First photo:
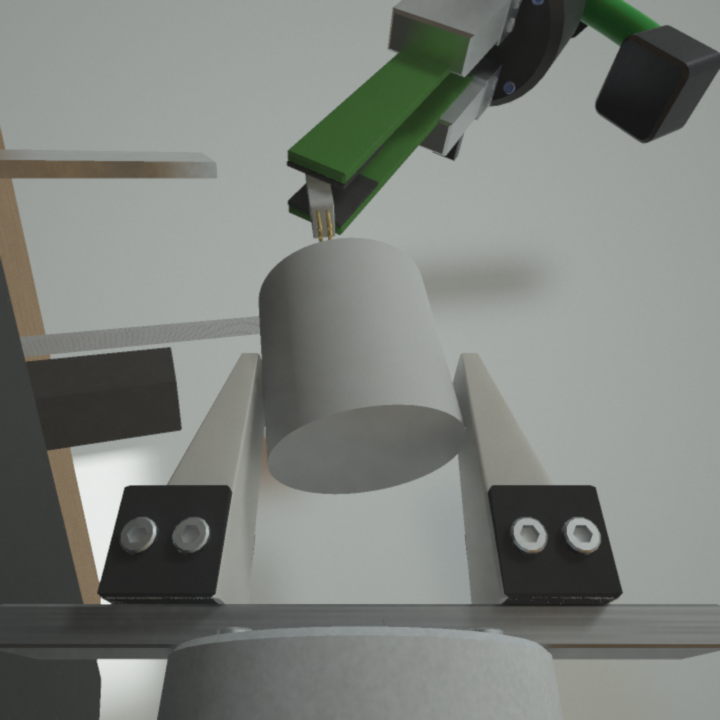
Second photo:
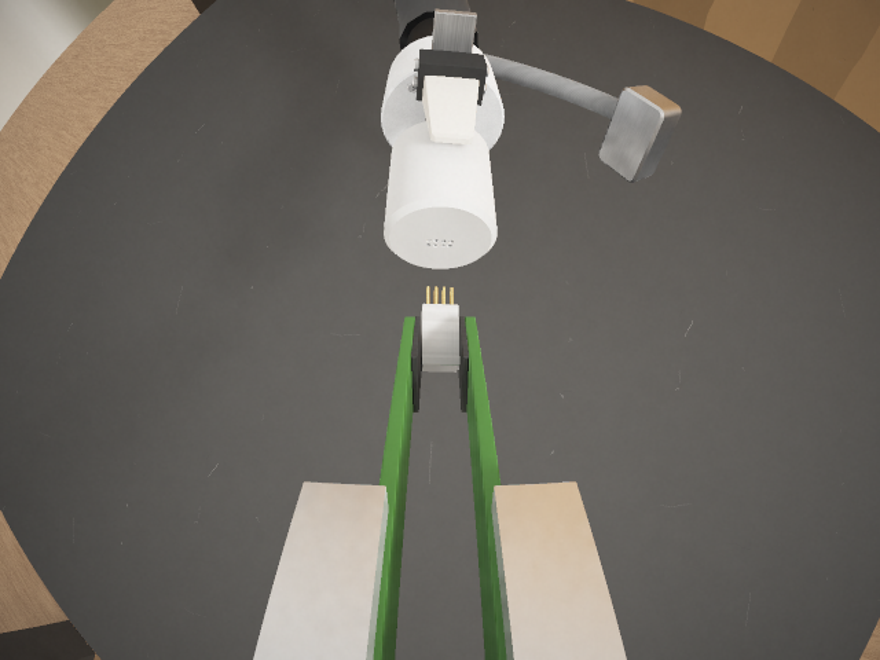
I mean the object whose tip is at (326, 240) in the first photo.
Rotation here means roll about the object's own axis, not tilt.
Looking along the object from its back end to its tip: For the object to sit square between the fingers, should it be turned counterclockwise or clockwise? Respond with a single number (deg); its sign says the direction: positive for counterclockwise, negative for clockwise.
5.3
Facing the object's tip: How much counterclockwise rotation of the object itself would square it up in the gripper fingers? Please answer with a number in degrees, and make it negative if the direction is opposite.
-5.3
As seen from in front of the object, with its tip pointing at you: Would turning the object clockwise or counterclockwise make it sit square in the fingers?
Clockwise
